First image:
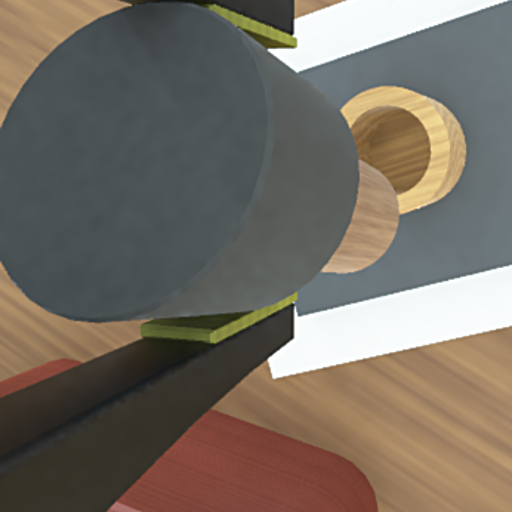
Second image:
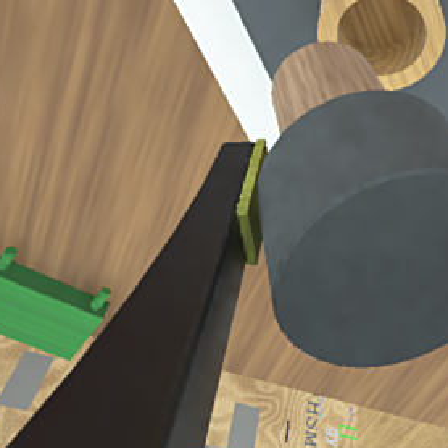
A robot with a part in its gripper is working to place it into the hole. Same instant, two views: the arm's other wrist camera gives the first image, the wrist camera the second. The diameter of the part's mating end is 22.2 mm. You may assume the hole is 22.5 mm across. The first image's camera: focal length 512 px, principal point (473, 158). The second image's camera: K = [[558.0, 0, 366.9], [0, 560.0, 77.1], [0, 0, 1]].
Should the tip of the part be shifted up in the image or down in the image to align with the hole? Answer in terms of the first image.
up

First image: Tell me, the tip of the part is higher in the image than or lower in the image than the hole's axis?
lower

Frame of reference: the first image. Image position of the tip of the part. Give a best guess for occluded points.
(350, 217)

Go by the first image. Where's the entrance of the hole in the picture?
(387, 150)

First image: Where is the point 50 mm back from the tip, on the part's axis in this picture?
(159, 160)

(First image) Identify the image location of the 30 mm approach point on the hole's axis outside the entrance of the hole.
(331, 150)

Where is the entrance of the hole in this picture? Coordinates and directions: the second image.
(381, 36)

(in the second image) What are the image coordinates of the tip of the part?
(321, 85)

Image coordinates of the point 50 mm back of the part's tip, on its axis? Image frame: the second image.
(392, 251)

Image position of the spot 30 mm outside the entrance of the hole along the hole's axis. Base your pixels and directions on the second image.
(387, 99)

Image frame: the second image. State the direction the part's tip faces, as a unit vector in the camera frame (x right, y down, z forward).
[-0.26, -0.44, 0.86]

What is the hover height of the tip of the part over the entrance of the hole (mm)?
22.3 mm

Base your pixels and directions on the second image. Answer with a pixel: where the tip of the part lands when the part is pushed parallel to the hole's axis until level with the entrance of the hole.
(326, 40)

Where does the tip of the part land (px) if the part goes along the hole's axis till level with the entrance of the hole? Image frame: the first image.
(388, 206)
